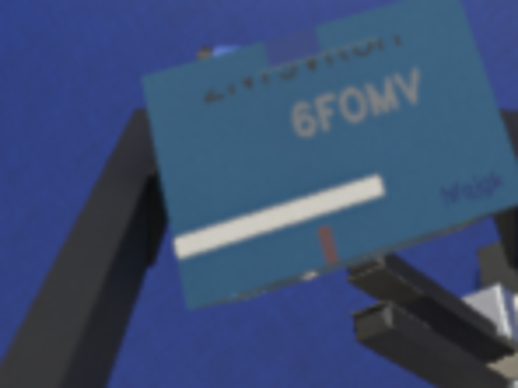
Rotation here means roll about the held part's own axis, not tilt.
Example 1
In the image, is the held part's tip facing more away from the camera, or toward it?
Away
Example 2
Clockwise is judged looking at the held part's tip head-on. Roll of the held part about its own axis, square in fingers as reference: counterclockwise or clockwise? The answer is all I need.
Clockwise
